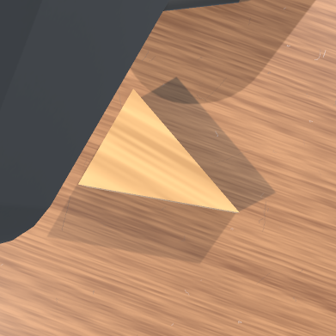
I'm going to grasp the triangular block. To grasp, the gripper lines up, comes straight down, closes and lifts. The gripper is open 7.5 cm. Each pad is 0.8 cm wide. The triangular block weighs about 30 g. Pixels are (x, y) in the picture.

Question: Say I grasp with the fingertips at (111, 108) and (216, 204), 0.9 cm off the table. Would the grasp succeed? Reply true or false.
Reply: false
